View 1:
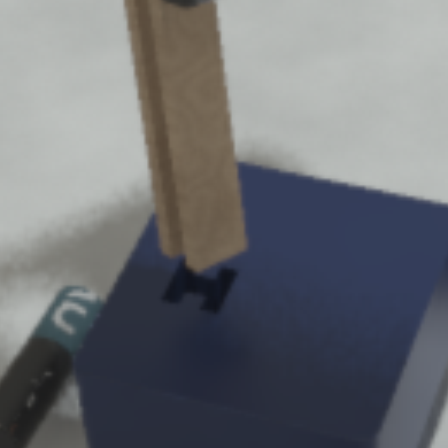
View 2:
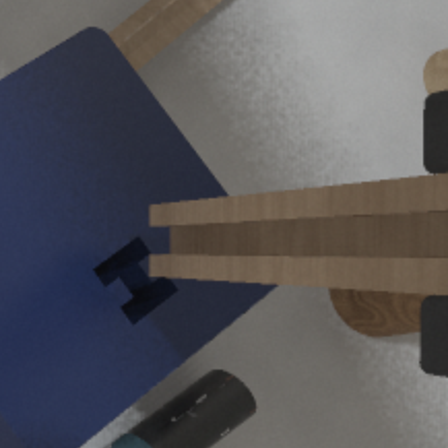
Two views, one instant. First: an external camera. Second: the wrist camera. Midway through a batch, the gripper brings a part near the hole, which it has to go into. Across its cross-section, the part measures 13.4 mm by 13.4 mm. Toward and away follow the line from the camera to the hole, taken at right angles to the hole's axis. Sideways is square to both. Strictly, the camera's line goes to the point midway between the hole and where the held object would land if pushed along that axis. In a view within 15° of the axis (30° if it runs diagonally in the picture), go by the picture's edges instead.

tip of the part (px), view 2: [184, 239]
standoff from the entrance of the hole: 15 mm
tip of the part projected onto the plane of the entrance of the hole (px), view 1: [208, 297]
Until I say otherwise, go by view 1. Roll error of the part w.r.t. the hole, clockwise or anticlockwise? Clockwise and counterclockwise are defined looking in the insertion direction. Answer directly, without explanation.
clockwise
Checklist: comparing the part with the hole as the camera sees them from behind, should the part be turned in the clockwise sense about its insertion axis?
No
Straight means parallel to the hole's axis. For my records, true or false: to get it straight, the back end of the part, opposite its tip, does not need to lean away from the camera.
True
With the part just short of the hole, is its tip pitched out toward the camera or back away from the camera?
Out toward the camera
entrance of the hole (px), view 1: [200, 285]
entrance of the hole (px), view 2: [135, 280]
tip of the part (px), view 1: [204, 250]
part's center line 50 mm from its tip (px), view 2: [406, 235]
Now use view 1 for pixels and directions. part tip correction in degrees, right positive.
-2
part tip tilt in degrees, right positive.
2
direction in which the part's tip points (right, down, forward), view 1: [0.12, 0.88, 0.47]
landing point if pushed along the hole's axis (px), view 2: [136, 260]
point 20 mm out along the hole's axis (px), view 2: [203, 253]
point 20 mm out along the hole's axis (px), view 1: [194, 221]
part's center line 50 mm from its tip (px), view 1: [174, 35]
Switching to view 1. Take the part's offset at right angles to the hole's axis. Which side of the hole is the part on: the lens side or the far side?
the lens side
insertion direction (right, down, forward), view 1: [0.06, 0.70, 0.71]
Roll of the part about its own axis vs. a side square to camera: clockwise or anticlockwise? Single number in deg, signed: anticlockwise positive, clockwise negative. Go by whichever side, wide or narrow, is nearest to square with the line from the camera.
33
